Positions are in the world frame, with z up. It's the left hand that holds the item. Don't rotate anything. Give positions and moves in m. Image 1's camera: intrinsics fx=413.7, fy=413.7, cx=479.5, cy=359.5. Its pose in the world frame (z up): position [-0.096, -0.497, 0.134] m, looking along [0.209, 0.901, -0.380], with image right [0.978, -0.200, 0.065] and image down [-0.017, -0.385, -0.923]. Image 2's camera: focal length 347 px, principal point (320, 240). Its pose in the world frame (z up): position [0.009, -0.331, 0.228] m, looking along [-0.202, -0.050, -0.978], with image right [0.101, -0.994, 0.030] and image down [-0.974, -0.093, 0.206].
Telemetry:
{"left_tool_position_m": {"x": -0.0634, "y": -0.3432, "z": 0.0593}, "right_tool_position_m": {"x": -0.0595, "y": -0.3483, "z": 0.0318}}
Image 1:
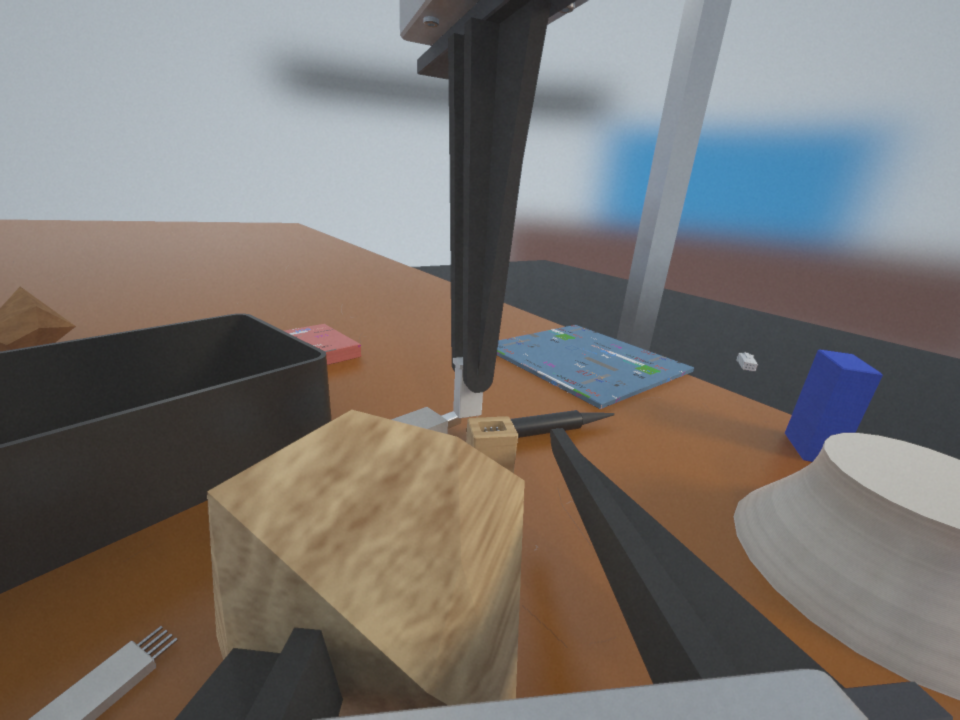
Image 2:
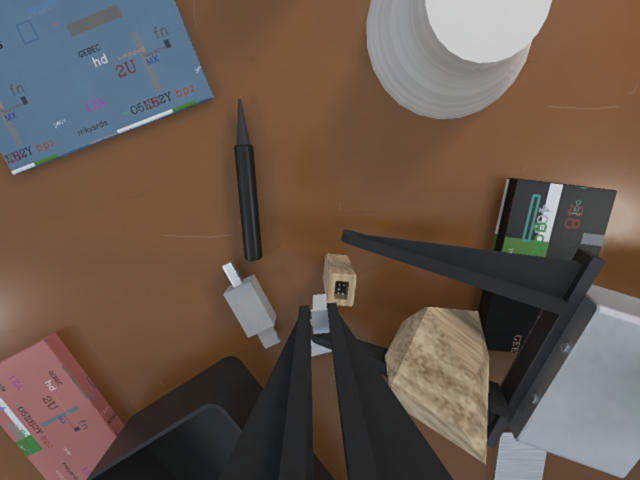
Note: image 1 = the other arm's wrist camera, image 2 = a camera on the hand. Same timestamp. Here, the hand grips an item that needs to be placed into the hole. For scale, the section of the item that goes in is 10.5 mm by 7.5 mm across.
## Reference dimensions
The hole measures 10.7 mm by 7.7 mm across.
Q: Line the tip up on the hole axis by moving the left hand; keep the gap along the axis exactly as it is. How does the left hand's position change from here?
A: {"x": 0.0085, "y": -0.0110, "z": 0.0000}
